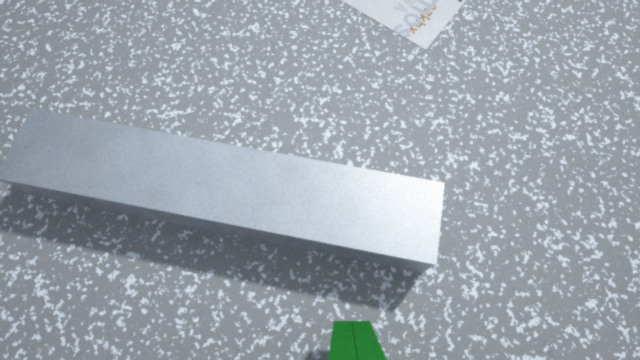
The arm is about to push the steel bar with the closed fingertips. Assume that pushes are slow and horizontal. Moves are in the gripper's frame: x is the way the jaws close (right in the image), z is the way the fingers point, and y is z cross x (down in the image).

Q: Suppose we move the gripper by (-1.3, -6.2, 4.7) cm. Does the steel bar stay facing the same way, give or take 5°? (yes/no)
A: no
